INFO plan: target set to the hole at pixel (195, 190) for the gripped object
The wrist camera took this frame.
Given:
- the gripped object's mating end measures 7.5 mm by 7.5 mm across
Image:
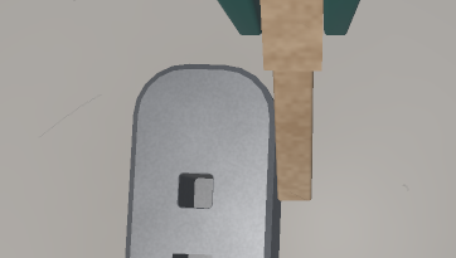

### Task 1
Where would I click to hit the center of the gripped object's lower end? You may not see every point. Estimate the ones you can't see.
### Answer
(295, 187)
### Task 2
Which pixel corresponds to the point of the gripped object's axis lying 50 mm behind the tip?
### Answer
(293, 40)
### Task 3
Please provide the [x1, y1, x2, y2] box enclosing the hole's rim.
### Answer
[177, 173, 213, 208]
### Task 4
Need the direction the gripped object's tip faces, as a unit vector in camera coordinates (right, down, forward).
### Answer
[-0.03, 0.60, 0.80]
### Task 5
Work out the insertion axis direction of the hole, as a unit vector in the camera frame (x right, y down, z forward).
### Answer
[0.01, 0.11, 0.99]
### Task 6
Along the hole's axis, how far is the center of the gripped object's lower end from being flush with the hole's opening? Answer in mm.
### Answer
Unclear from nearly end-on: probably 0 to 17 mm. A look from the side would help.
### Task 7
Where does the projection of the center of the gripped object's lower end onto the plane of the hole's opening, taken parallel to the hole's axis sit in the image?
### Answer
(296, 188)
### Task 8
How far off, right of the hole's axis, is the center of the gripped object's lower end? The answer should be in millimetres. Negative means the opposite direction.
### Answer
23.4
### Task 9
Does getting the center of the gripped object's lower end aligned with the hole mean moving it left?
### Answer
yes
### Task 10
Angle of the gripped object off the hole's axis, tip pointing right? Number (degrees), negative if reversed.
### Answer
-2
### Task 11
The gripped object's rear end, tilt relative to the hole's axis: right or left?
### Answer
right
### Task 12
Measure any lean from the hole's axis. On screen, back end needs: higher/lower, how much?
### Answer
Lower, 30°
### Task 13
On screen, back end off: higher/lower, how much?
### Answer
Higher, 30°
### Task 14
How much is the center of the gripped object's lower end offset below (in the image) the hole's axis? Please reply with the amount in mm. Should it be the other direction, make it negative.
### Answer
-0.4
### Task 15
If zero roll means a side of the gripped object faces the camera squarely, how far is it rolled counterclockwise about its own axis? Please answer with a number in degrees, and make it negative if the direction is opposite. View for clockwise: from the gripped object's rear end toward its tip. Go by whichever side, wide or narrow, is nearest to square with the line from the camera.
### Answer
-2
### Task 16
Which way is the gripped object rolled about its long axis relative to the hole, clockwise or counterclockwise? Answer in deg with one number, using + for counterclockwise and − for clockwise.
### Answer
2
